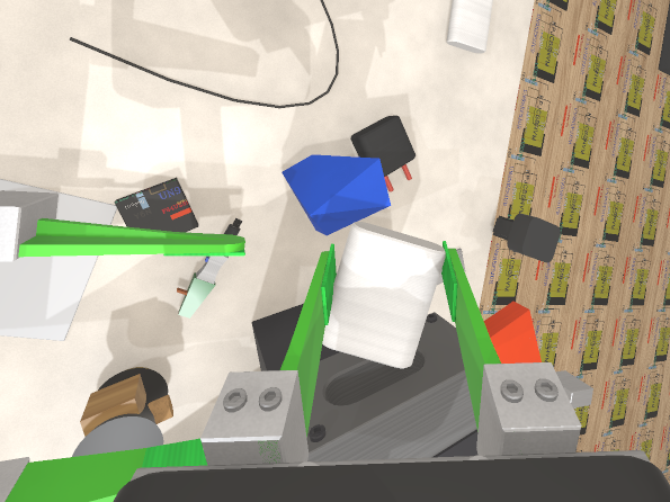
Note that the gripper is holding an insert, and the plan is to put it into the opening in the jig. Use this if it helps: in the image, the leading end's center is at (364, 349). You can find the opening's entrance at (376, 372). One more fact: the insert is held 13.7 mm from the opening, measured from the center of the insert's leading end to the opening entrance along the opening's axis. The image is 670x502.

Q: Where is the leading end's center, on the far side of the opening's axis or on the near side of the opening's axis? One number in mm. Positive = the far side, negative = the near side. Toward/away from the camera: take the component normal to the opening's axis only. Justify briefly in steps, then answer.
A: Leading end at (364, 349), opening at (376, 372)
Gap along the axis ≈ 13.7 mm
Pushed straight in, it lands at (369, 379)
Its miss has a component of 5.8 px to the near side
Scale that way ≈ 1.59 px/mm
Offset = 5.8 / 1.59 = 3.6 mm
So: -3.6
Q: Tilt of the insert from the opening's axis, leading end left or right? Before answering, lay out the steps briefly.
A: Leading end at (364, 349)
30 mm back along its center line: (385, 281)
If it were straight, that would be at (354, 282)
The difference has a component of 31.1 px right
At about 2.47 px/mm, that's 31.1 / 2.47 = 12.6 mm
Its tail end leans asin(12.6 / 30) = 25° that way, so its leading end points left
So: left
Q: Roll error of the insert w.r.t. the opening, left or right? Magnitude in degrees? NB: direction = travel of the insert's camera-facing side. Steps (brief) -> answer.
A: Across its leading end, its midline runs from (320, 337) to (408, 362)
Matched to the opening, that would run from (322, 350) to (403, 349)
So it's rolled about 27° left
So: left, 27°
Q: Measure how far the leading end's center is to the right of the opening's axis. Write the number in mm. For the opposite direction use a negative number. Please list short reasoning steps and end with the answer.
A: Leading end at (364, 349), opening at (376, 372)
Gap along the axis ≈ 13.7 mm
Pushed straight in, it lands at (369, 379)
Its miss has a component of 8.1 px left
Scale that way ≈ 2.38 px/mm
Offset = 8.1 / 2.38 = 3.4 mm
So: -3.4
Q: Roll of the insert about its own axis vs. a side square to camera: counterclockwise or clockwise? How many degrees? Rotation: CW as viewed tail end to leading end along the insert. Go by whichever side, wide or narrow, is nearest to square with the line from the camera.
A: counterclockwise, 6°
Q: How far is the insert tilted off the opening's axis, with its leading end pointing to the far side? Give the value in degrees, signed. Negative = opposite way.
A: -1
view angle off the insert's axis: 61°
